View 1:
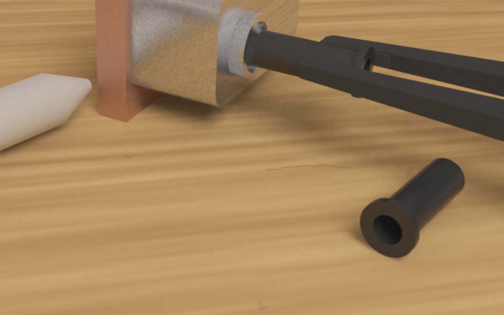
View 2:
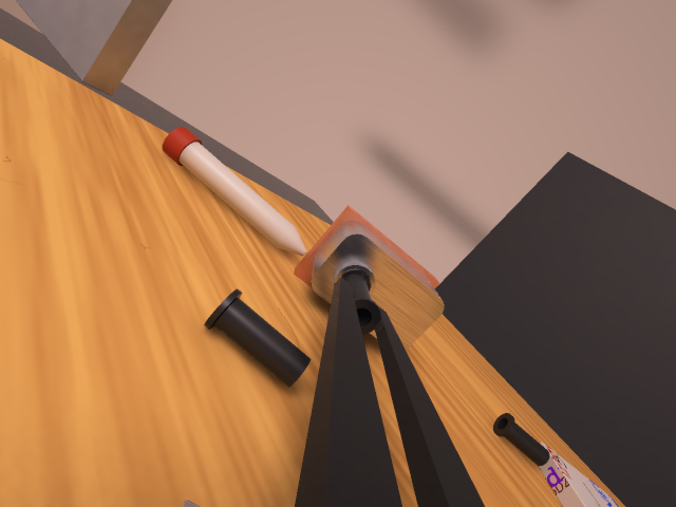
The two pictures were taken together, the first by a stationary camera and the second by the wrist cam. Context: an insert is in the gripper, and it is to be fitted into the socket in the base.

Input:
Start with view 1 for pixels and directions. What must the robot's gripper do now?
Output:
It's lined up and straight, so slide it straight in.
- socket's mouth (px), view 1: [257, 47]
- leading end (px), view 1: [260, 48]
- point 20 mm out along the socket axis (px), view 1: [319, 61]
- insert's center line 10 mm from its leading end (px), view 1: [291, 55]
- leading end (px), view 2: [354, 285]
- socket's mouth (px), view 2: [354, 284]
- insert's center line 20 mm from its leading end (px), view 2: [358, 303]
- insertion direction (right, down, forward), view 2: [-0.04, -0.31, 0.95]
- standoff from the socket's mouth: 1 mm
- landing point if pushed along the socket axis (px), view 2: [354, 284]
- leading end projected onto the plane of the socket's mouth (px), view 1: [256, 47]
